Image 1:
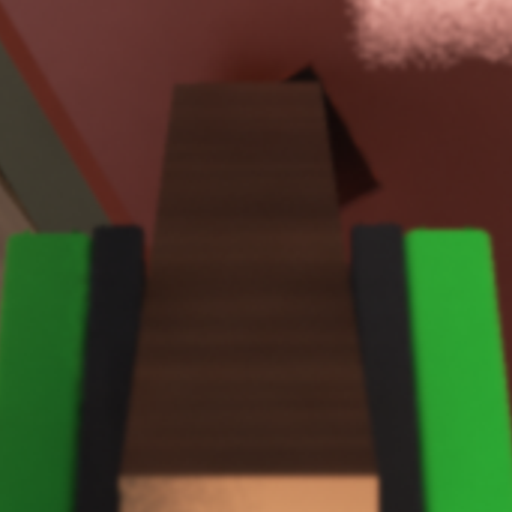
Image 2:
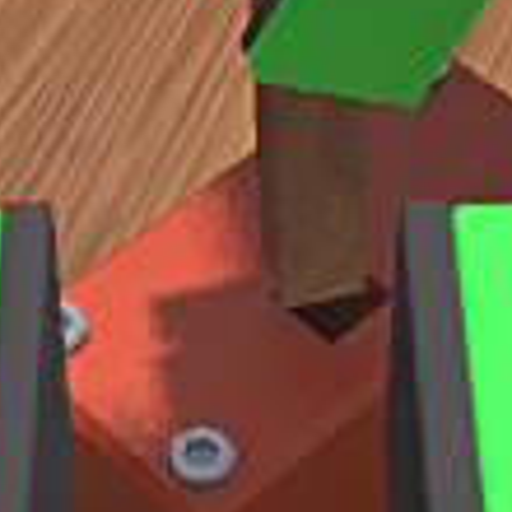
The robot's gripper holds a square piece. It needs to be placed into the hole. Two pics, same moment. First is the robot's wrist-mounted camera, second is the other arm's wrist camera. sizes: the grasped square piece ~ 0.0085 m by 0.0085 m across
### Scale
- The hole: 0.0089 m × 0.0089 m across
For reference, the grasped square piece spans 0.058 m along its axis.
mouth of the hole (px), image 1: (282, 161)
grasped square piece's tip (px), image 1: (247, 153)
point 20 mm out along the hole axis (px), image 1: (289, 257)
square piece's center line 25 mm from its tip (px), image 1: (247, 286)
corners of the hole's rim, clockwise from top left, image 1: (184, 135), (310, 65), (380, 187), (255, 254)
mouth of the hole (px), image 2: (331, 294)
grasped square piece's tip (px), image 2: (312, 267)
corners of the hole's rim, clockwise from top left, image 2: (270, 293), (332, 246), (393, 294), (330, 343)
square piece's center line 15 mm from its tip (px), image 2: (310, 168)
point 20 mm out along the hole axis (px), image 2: (330, 165)
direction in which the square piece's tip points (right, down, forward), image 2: [0.06, 0.64, 0.77]
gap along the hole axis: 7.9 mm
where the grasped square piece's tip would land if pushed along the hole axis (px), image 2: (312, 316)
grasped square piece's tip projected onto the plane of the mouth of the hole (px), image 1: (247, 121)
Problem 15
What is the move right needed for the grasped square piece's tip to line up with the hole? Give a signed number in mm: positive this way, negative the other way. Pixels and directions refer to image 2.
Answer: 1.9
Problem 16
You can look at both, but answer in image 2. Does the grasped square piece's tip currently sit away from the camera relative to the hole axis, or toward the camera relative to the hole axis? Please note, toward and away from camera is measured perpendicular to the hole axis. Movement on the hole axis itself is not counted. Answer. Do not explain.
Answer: toward
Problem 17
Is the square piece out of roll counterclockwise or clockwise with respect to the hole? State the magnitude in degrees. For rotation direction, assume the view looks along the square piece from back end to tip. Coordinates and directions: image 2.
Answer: 29° clockwise
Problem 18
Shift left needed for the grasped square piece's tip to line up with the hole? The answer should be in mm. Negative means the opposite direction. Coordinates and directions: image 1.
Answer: -2.2
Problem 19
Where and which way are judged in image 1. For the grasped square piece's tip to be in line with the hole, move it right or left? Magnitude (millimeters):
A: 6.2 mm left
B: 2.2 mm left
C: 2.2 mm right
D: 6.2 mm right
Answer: C
